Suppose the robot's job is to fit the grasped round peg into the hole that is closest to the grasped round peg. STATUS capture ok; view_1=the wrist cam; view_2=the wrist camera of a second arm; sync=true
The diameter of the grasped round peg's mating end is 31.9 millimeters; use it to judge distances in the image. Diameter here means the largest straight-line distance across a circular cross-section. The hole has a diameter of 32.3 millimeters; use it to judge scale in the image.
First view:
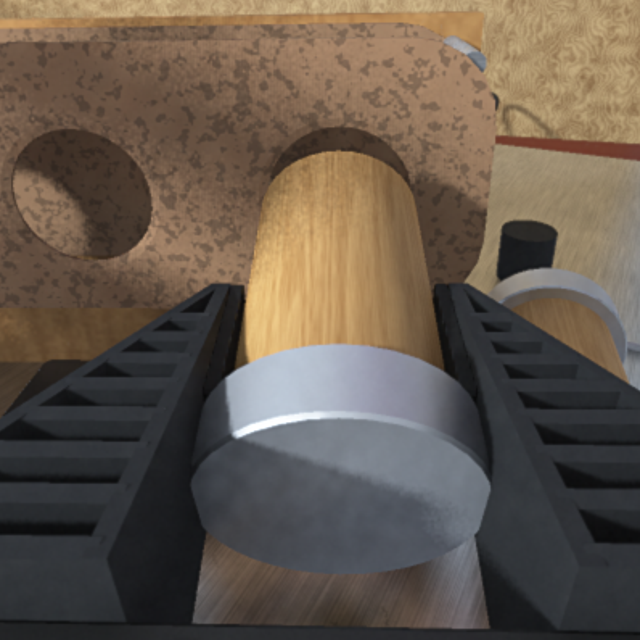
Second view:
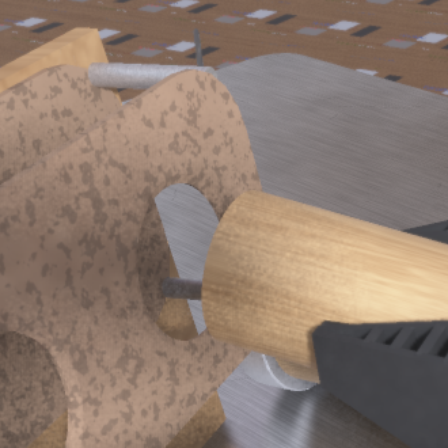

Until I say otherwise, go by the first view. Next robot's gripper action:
Tilt the grasped round peg's tail end 13 degrees closer to the camera, pivoting on its tip. Then guide it straight in.
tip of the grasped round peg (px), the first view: [338, 219]
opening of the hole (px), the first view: [339, 198]
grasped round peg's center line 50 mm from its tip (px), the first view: [339, 428]
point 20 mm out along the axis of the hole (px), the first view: [339, 236]
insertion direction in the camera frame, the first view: [0.04, -0.43, 0.90]
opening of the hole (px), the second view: [189, 263]
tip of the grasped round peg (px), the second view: [240, 267]
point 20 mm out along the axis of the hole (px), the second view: [277, 269]
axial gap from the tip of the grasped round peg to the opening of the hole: 11.8 mm
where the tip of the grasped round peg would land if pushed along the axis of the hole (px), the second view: [189, 263]
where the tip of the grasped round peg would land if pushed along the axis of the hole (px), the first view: [338, 198]

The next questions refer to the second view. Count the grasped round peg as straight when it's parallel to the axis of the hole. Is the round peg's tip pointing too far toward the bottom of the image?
No

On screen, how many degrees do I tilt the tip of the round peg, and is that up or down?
11°, down
